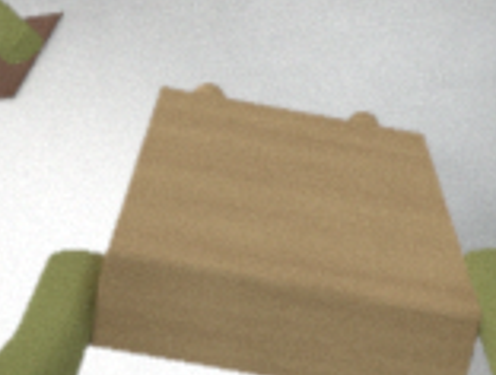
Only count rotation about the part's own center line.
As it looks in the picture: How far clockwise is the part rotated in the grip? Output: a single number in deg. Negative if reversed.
11
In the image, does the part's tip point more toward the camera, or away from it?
away
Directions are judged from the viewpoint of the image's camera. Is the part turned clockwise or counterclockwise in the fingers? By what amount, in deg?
clockwise, 11°
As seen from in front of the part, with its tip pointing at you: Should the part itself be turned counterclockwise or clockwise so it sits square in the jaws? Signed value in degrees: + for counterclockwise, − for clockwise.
-11
